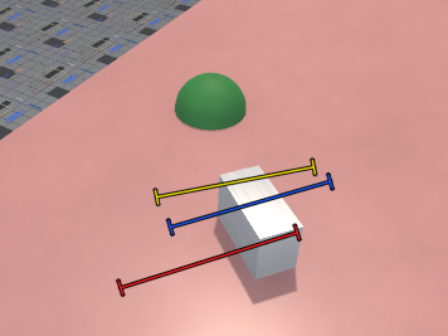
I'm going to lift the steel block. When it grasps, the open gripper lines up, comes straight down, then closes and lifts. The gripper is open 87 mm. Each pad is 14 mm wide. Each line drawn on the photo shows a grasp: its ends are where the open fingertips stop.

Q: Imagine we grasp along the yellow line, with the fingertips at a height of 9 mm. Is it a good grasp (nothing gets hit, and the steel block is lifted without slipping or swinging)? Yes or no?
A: No
